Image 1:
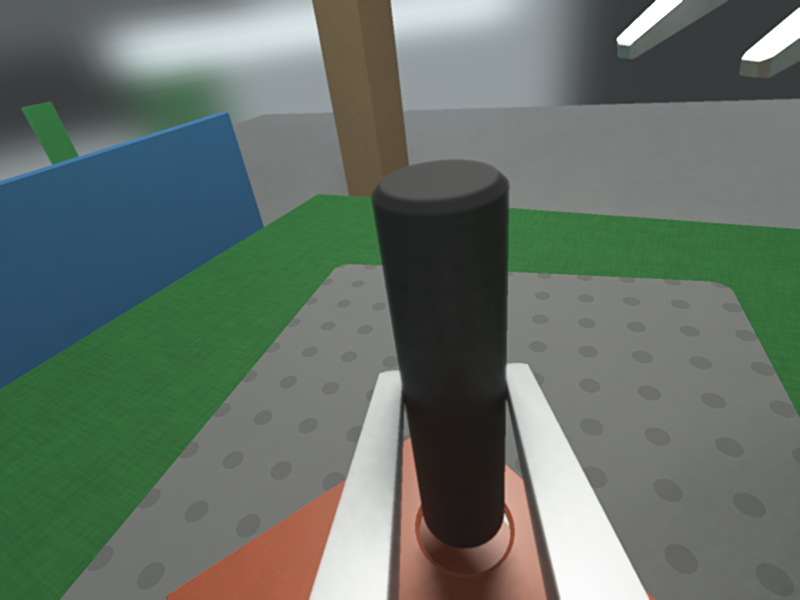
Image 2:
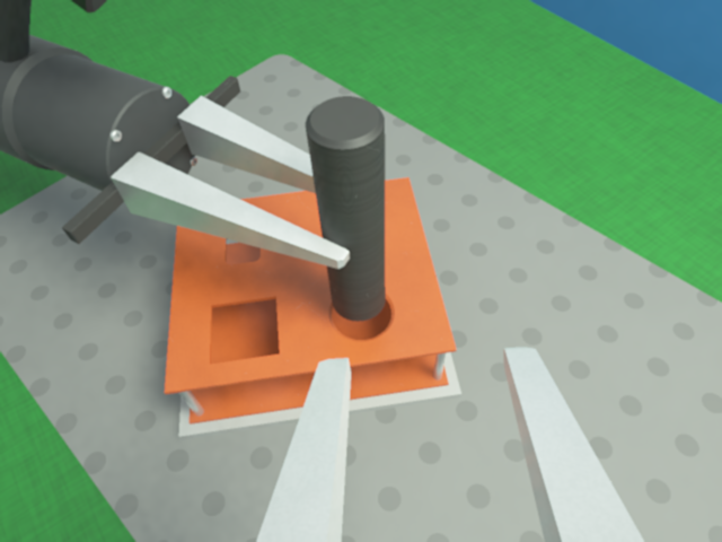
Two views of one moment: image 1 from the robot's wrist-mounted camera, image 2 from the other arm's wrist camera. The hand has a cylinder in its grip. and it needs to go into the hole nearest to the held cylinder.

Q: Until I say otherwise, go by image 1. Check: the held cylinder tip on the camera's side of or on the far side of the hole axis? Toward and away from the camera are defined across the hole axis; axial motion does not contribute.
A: Camera's side
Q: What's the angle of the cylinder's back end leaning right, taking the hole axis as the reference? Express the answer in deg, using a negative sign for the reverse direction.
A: 0
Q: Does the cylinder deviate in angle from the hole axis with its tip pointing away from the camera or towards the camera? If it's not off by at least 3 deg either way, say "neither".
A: neither
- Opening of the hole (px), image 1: (464, 524)
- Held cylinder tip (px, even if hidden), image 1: (463, 510)
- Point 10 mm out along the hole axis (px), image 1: (462, 508)
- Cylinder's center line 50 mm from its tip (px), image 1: (455, 407)
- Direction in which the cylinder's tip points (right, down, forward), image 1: [0.12, 0.83, 0.54]
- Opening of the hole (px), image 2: (361, 312)
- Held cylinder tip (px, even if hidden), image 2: (358, 300)
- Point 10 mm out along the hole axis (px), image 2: (360, 302)
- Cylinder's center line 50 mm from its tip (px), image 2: (353, 238)
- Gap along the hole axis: 10.8 mm
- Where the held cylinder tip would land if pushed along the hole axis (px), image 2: (359, 311)
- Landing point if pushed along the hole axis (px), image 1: (464, 528)
